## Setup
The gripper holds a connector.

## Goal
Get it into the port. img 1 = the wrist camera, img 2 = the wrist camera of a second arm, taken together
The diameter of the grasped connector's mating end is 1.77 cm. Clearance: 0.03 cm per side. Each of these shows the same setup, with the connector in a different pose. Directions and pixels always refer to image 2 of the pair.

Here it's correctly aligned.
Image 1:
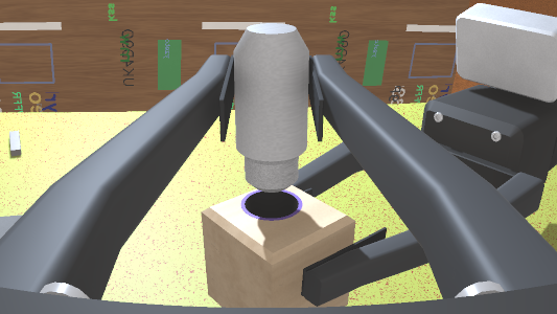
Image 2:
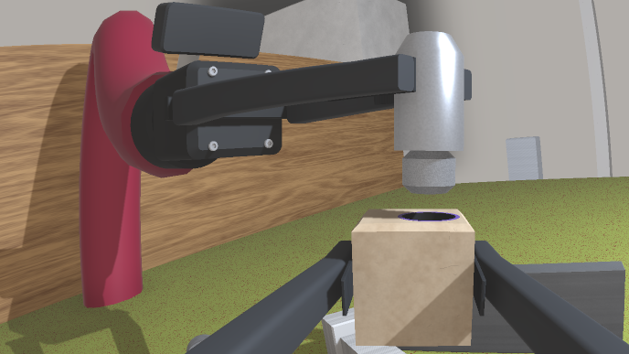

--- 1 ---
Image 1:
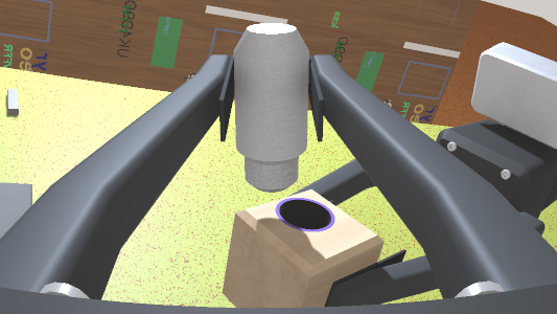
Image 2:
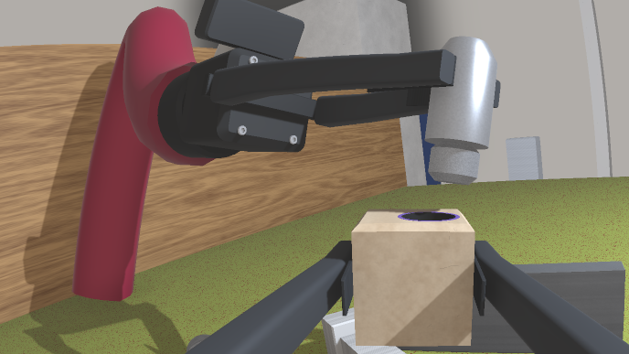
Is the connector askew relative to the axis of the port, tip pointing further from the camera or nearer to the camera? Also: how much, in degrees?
7° nearer

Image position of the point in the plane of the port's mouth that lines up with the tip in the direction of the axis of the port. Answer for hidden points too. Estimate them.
[451, 211]

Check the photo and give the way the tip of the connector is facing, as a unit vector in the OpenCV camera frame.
[-0.12, 0.99, 0.09]

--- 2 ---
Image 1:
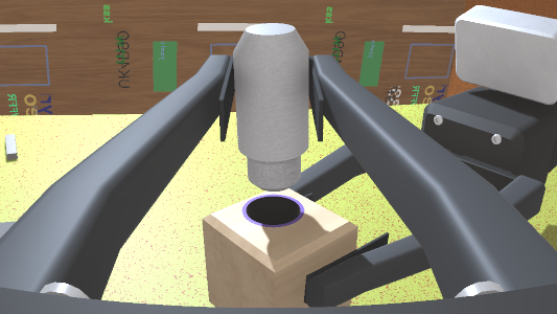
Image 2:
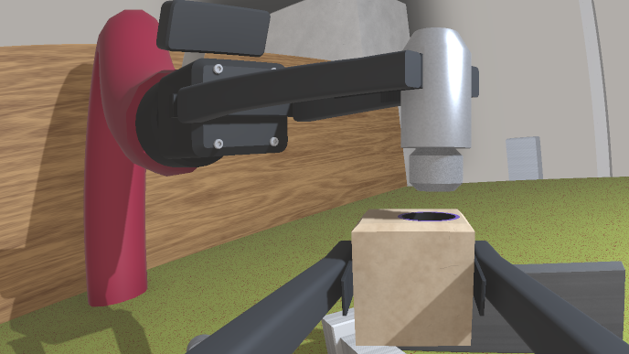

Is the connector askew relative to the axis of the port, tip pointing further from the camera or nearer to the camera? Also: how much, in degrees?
2° nearer

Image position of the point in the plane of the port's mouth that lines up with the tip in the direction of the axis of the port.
[435, 217]

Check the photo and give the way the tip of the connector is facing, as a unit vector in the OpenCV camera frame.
[0.00, 0.98, 0.18]

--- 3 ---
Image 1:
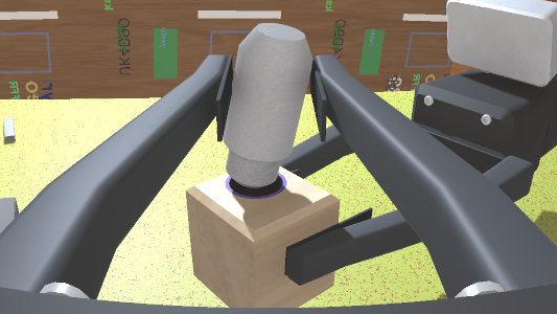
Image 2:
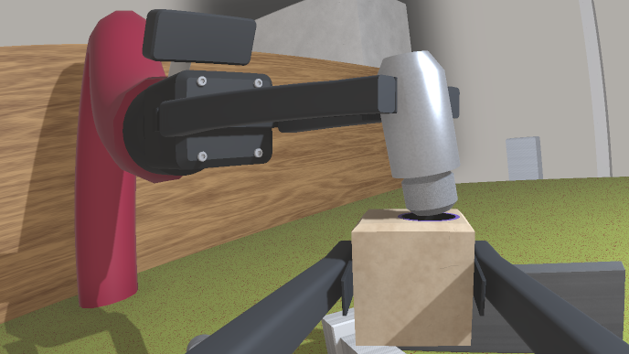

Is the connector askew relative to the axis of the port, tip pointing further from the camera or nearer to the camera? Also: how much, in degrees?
6° further

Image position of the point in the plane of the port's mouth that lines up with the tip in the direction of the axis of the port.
[433, 215]

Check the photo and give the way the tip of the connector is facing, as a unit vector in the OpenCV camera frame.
[0.17, 0.94, 0.31]

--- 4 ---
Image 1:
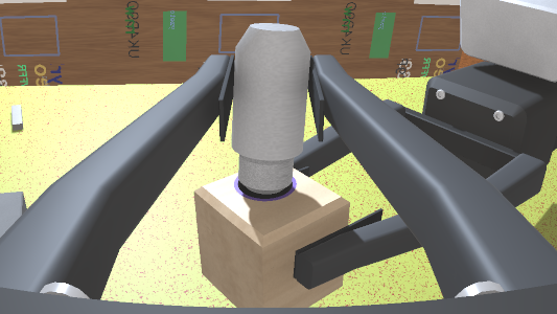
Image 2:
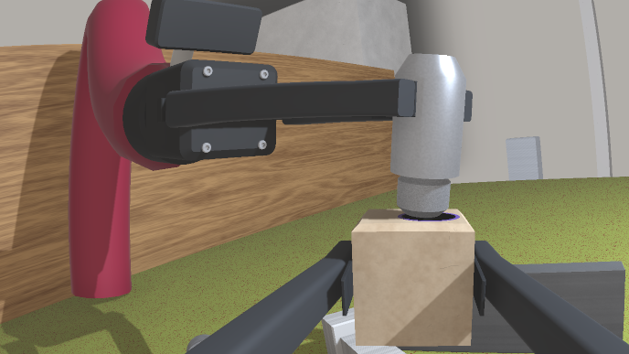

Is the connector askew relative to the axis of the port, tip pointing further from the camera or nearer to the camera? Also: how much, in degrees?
7° further

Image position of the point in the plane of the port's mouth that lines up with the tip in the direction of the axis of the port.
[422, 215]

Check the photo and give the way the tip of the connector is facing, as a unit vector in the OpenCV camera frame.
[-0.06, 0.94, 0.33]
